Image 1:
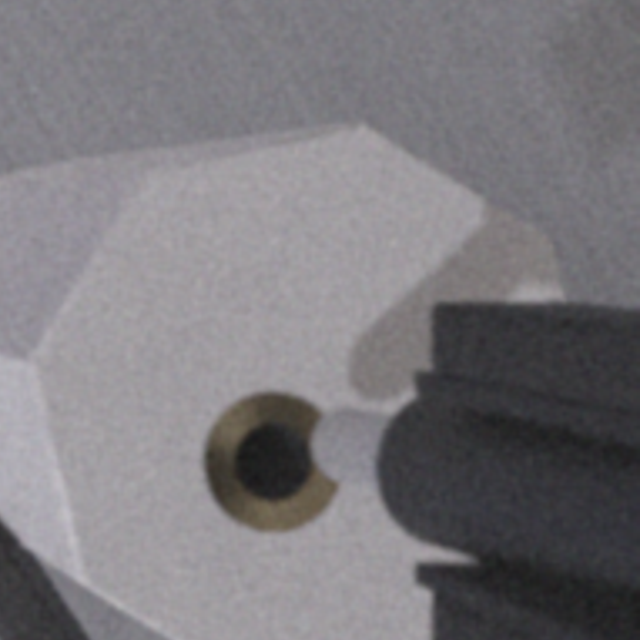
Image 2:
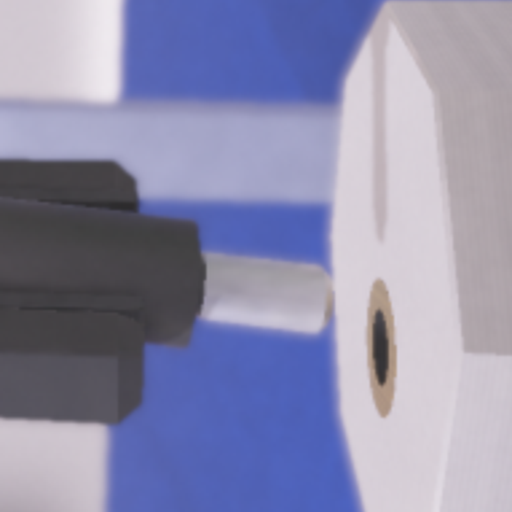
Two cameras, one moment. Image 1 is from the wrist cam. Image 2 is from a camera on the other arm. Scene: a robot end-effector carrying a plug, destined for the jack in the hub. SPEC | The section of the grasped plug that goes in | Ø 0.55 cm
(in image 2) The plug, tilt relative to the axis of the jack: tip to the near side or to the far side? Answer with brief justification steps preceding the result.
If it were straight, the plug would be seen about 81° from end-on
It's seen about 76° from end-on
Its tail end leans 81 - 76 = 5° to the near side, so its tip points to the far side
So: far side
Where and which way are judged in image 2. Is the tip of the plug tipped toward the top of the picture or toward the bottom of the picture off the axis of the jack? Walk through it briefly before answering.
Tip at (328, 300)
20 mm back along its center line: (80, 270)
If it were straight, that would be at (79, 287)
The difference has a component of 16.6 px toward the top of the picture
At about 12.04 px/mm, that's 16.6 / 12.04 = 1.4 mm
Its tail end leans asin(1.4 / 20) = 4° that way, so its tip points toward the bottom of the picture
So: down
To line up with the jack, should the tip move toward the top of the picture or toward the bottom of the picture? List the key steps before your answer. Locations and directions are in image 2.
Tip at (328, 300), jack at (380, 347)
Gap along the axis ≈ 4.1 mm
Pushed straight in, it lands at (381, 303)
Its miss has a component of 44.3 px toward the top of the picture
Scale that way ≈ 12.73 px/mm
Offset = 44.3 / 12.73 = 3.5 mm
So: down
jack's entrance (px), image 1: (273, 462)
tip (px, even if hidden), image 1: (339, 442)
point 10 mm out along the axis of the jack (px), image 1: (346, 485)
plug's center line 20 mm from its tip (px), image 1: (559, 493)
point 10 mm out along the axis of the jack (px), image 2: (251, 339)
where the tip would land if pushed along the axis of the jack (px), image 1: (309, 434)
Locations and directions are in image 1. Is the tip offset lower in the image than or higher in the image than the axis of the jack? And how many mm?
higher, 2.8 mm
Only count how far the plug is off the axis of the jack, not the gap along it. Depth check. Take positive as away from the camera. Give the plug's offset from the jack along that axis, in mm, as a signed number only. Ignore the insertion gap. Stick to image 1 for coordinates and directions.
+2.2
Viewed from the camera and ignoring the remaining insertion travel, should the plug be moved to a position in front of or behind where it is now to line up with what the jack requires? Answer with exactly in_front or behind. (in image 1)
in_front
